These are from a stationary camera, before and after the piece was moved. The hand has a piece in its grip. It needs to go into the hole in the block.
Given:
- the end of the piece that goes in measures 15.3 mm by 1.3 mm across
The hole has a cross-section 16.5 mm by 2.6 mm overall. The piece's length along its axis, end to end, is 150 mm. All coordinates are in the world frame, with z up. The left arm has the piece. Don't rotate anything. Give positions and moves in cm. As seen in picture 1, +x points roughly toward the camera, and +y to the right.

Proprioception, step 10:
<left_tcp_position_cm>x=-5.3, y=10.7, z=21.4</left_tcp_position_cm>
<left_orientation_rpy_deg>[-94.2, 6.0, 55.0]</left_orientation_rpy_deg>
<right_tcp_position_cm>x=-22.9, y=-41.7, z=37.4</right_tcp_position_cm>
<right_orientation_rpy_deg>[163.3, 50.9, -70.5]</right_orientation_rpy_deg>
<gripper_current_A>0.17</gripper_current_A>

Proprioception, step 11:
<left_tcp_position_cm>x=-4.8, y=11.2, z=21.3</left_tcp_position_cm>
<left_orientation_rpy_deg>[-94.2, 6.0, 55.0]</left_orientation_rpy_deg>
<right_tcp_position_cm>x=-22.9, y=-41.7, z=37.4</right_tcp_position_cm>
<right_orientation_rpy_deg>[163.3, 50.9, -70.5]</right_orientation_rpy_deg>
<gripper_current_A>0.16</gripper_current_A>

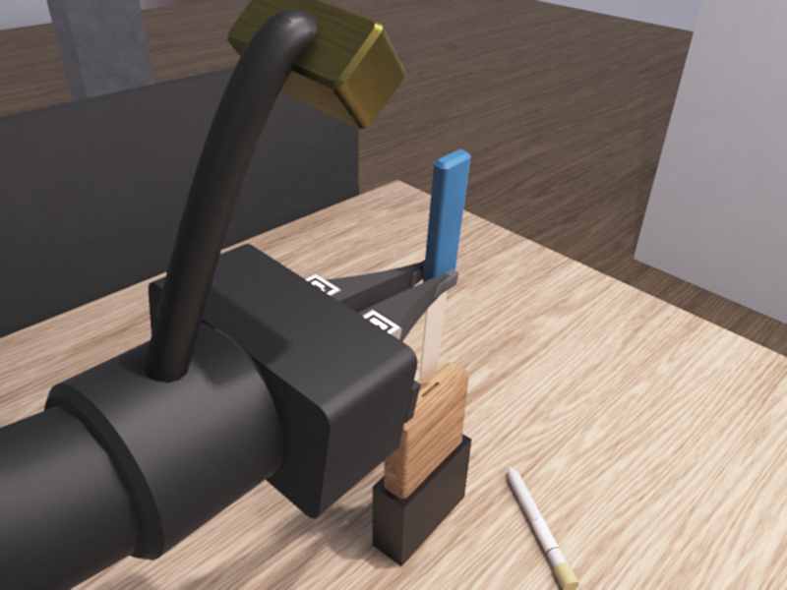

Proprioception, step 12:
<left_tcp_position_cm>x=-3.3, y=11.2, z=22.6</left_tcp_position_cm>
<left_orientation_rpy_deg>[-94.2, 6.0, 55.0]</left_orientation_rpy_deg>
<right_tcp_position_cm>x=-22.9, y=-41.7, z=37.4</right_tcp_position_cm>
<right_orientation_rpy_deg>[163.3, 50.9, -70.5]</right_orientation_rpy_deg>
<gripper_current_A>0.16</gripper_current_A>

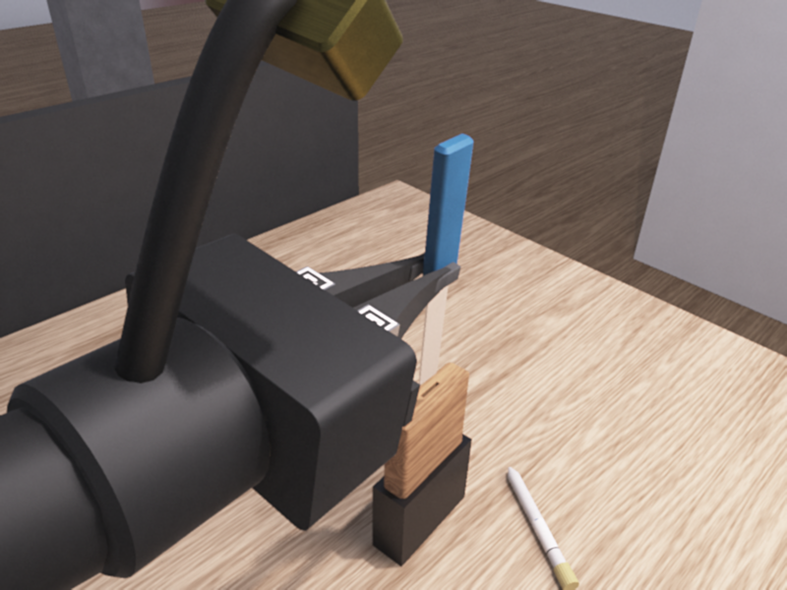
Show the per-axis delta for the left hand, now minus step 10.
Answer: x=2.0, y=0.5, z=1.2
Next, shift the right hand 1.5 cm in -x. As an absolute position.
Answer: x=-24.4, y=-41.7, z=37.4
